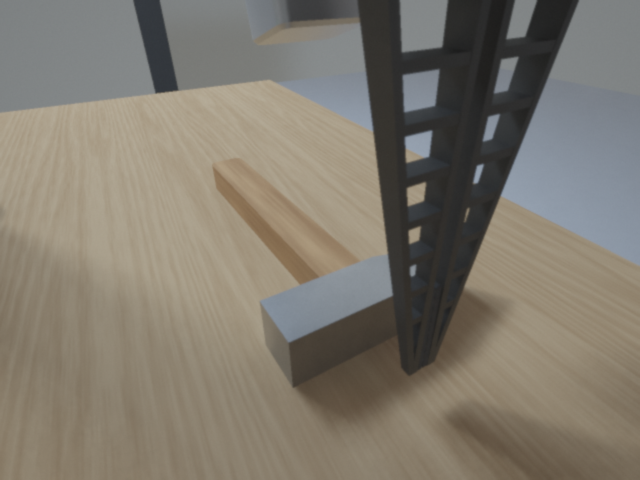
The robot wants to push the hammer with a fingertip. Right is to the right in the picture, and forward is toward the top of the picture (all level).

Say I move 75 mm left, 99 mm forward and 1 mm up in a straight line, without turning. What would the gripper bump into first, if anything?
The hammer
